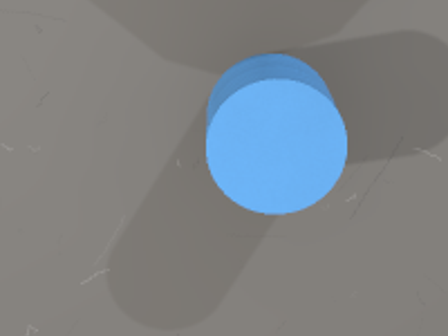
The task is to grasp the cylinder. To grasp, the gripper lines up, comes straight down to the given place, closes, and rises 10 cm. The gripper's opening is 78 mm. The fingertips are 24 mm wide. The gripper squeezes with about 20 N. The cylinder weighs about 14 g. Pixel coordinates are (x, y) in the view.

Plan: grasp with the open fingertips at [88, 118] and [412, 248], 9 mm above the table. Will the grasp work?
Yes
